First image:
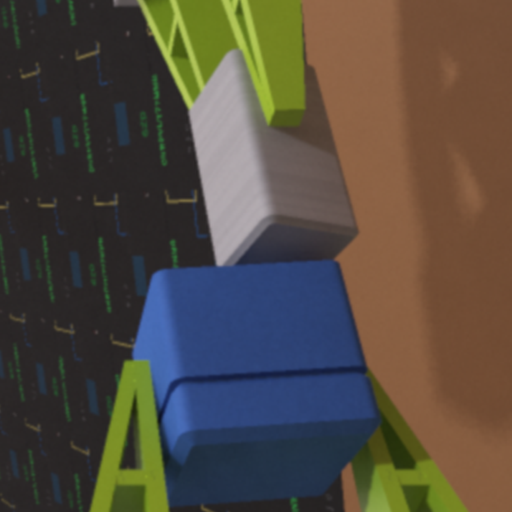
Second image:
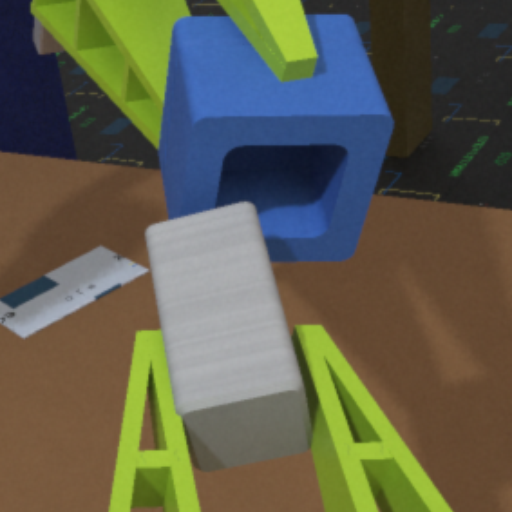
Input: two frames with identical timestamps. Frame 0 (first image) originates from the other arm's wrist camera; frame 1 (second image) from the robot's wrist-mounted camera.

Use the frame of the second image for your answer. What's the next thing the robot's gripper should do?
Twist the held workpiece 17° clockwise, as seen from its back end. Shift the held workpiece 1.06 cm right and 0.36 cm closer to the camera. Then push it straight in.
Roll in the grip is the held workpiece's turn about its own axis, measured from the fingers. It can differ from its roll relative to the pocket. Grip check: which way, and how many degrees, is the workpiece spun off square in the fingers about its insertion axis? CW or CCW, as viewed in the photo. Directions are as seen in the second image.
CCW 17°
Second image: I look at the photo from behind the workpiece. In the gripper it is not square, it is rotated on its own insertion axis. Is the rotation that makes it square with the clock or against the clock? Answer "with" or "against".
with
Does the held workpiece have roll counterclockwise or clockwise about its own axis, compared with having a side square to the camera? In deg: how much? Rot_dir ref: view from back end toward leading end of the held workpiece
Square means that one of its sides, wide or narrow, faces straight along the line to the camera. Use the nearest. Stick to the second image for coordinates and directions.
1° counterclockwise
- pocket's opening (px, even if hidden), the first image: (230, 312)
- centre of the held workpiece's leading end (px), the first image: (288, 257)
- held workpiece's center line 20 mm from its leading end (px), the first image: (262, 143)
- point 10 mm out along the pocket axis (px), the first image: (218, 253)
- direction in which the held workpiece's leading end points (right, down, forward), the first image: [0.07, 0.87, -0.49]
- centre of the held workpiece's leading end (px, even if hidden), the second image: (206, 246)
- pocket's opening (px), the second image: (278, 193)
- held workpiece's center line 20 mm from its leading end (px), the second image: (231, 361)
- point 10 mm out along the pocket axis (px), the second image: (291, 245)
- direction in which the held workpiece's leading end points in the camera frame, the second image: [-0.04, -0.75, 0.65]
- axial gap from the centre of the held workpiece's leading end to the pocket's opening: 0.30 cm
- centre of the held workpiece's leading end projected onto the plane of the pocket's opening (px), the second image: (203, 231)
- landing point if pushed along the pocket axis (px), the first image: (292, 276)
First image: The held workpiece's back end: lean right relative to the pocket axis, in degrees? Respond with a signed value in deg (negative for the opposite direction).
1
